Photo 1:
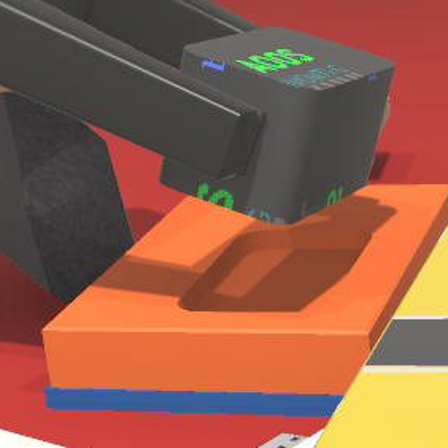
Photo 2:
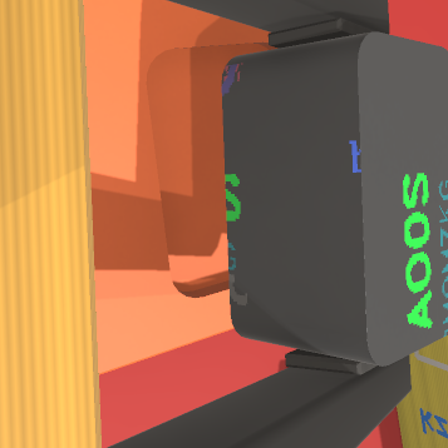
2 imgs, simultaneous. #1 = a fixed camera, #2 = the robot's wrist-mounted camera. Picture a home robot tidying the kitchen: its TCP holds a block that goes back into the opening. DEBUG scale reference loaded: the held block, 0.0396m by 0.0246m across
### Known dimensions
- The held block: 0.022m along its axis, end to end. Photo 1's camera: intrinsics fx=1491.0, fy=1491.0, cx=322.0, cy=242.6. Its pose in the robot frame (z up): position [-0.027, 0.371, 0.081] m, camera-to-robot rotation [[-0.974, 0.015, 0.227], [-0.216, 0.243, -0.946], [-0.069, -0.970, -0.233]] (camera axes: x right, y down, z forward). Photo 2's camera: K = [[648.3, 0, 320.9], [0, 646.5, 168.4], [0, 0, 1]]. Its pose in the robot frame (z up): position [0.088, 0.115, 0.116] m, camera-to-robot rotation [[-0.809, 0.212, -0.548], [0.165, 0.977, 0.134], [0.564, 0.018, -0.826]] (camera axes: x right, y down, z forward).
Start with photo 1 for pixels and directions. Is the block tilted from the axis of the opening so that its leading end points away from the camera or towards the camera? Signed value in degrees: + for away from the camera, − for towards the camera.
2
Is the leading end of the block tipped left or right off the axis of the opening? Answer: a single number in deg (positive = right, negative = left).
-18
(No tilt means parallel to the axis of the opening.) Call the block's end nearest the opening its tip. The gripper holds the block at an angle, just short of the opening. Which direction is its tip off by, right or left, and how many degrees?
Left, 18 degrees
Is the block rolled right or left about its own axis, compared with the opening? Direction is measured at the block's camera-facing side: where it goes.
left
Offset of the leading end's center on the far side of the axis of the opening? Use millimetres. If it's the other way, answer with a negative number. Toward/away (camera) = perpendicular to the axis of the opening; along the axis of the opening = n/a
-1.9
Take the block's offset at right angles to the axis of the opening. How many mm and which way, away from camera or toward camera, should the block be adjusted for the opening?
1.9 mm away from the camera.
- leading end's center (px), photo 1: [267, 181]
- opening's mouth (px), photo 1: [279, 267]
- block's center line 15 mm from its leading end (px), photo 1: [285, 97]
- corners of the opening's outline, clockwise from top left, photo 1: [243, 229], [378, 228], [322, 312], [168, 311]
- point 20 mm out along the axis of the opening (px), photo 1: [267, 158]
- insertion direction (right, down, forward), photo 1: [0.09, 0.94, 0.32]
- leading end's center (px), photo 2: [286, 193]
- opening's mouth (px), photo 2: [233, 168]
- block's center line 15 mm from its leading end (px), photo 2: [370, 194]
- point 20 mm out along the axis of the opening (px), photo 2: [297, 184]
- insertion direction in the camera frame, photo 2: [-0.57, -0.11, 0.81]
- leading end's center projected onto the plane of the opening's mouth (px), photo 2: [235, 179]
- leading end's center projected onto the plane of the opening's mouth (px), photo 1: [277, 271]
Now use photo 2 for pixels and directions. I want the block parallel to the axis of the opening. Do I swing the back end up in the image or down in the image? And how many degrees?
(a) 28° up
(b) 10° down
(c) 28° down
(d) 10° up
b
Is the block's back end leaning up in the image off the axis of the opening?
yes
